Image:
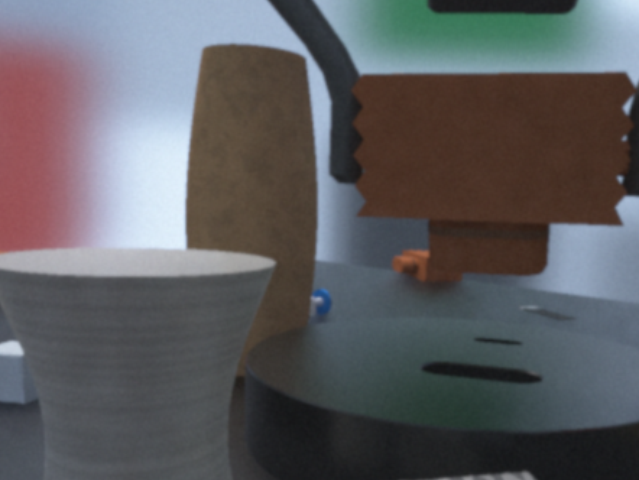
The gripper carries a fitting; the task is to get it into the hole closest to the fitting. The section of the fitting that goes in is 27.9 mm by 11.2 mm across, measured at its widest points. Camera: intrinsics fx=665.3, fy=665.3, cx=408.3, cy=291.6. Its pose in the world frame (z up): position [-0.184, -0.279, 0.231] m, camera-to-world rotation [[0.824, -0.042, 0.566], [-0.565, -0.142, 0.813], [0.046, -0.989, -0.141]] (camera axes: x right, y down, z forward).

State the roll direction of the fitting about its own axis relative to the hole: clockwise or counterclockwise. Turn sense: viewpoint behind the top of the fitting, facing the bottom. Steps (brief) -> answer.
Across its bottom, its midline runs from (432, 264) to (543, 270)
Matched to the hole, that would run from (432, 264) to (543, 271)
So it's rolled about 2° counterclockwise
=> Counterclockwise

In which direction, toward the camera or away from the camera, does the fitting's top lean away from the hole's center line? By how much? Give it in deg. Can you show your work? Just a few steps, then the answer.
If it were straight, the fitting would be seen about 84° from end-on
It's seen about 74° from end-on
Its top leans 84 - 74 = 10° toward the camera, so its bottom points away from the camera
=> 10° toward

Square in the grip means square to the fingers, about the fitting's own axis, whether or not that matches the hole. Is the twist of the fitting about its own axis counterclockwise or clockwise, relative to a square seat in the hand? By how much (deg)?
4° clockwise

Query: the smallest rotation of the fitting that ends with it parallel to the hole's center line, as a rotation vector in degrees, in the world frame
[-7, 8, 0]

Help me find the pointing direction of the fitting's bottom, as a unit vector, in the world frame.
[0.14, 0.12, -0.98]

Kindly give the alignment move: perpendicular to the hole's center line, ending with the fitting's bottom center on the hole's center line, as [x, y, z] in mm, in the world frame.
[1.9, 1.9, 0.0]

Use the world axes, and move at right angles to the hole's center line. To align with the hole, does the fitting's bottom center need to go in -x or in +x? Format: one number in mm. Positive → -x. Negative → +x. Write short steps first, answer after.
Move right ≈ 0.1 mm, along [0.75, -0.66, 0.00]
Move away from the camera ≈ 2.7 mm, along [0.66, 0.75, 0.00]
x: 0.1 × 0.75 + 2.7 × 0.66 = 1.9 mm
=> -1.9

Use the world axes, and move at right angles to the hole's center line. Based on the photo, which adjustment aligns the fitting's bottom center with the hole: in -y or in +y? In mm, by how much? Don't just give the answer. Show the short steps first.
Move right ≈ 0.1 mm, along [0.75, -0.66, 0.00]
Move away from the camera ≈ 2.7 mm, along [0.66, 0.75, 0.00]
y: 0.1 × -0.66 + 2.7 × 0.75 = 2.0 mm
=> 2.0 mm +y

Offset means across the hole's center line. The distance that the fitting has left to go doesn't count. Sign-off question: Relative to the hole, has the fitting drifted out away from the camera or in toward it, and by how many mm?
In toward the camera, 2.7 mm

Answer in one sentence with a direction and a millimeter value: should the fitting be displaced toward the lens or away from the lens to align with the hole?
It should be displaced 2.7 mm away from the lens.

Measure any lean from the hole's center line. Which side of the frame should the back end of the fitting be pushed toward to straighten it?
Right

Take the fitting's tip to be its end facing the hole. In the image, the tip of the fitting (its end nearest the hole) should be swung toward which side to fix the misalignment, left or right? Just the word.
left
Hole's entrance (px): (480, 371)
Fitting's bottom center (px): (486, 267)
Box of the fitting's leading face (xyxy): [431, 260, 543, 276]
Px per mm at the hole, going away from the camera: 1.0
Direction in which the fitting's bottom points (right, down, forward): [0.01, 0.95, 0.31]
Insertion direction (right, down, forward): [-0.05, 0.99, 0.14]
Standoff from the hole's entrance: 25.9 mm
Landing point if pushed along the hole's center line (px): (480, 374)
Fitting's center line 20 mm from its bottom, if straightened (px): (492, 181)
